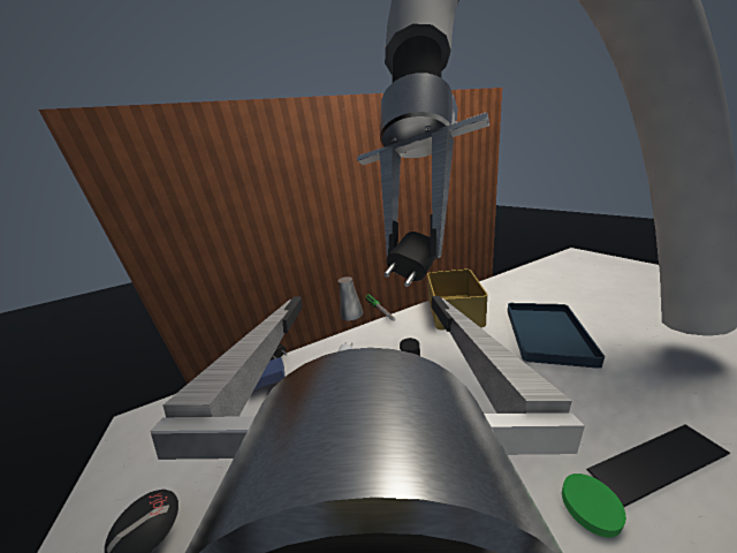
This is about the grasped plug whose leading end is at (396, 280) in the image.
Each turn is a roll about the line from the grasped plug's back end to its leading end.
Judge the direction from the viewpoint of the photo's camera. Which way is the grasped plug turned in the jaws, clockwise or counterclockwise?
clockwise

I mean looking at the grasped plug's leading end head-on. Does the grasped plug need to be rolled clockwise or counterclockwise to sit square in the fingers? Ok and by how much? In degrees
counterclockwise, 30°

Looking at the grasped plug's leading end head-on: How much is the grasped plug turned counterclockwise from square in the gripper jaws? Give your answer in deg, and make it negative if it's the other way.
-30
